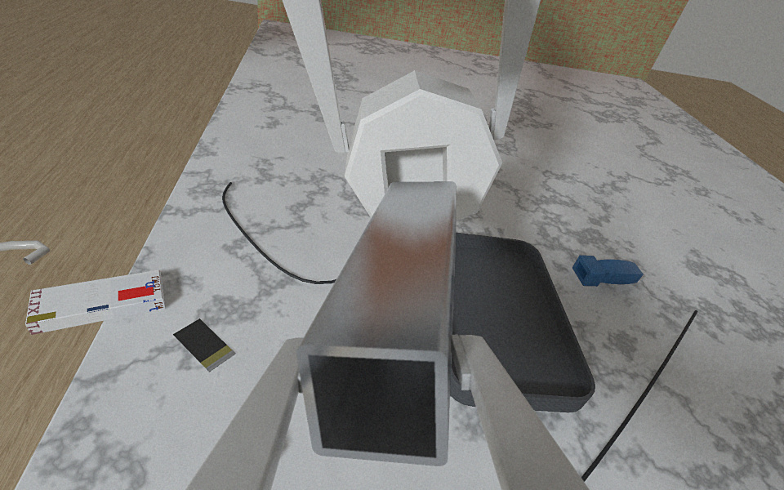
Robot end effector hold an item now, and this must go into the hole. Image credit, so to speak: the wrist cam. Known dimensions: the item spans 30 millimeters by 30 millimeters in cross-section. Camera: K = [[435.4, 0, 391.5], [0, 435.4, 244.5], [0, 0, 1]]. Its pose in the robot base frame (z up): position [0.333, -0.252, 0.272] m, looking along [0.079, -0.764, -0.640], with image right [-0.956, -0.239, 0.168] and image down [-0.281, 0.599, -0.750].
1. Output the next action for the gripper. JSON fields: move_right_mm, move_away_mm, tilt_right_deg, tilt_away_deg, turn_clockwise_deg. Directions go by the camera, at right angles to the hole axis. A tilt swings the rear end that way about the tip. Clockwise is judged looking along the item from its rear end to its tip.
{"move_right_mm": -0.1, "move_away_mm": 0.1, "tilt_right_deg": 8, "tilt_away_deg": 14, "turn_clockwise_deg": -1}
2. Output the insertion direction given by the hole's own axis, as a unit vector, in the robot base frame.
[0.26, -0.96, -0.09]
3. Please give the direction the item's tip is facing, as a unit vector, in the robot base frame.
[0.04, -0.96, -0.26]
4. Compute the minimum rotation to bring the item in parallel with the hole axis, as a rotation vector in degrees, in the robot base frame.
[-9, -4, 12]
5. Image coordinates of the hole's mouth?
x=417, y=179
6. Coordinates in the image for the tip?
x=423, y=213
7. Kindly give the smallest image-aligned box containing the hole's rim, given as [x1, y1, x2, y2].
[384, 148, 447, 208]
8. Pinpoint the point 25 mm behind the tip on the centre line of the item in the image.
x=418, y=233
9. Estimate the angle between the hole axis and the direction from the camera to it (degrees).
27.4
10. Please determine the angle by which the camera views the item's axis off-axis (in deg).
19.7
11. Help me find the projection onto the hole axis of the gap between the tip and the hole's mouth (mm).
34.3
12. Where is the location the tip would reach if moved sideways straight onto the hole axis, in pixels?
x=423, y=213
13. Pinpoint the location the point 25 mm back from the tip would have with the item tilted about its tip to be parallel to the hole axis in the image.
x=428, y=244
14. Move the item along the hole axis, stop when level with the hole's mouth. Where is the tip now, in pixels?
x=417, y=179
